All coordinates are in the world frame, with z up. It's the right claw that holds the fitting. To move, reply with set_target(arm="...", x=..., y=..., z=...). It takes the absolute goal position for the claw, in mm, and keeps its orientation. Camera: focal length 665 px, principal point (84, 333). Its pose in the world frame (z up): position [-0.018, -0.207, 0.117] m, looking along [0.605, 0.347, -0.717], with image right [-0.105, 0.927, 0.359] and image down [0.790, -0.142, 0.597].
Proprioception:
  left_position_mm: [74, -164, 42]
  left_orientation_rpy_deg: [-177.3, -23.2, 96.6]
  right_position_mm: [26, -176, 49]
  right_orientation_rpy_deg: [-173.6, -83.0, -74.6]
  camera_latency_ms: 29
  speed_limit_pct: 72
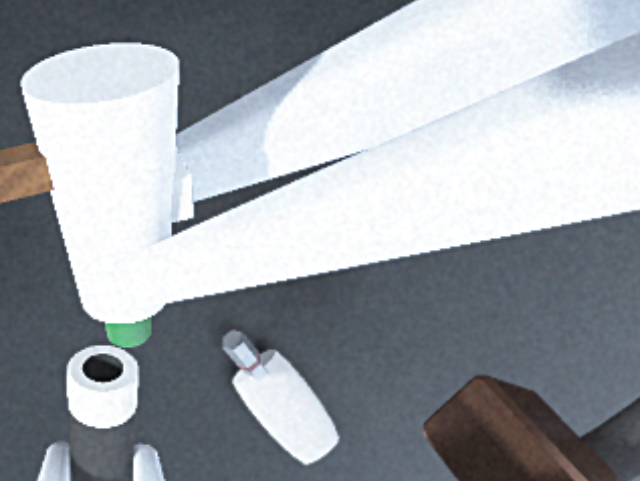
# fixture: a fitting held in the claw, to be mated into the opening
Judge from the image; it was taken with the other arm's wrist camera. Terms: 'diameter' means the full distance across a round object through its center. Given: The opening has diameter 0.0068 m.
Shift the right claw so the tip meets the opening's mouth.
set_target(arm="right", x=38, y=-176, z=42)
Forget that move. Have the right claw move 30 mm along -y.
set_target(arm="right", x=26, y=-206, z=49)
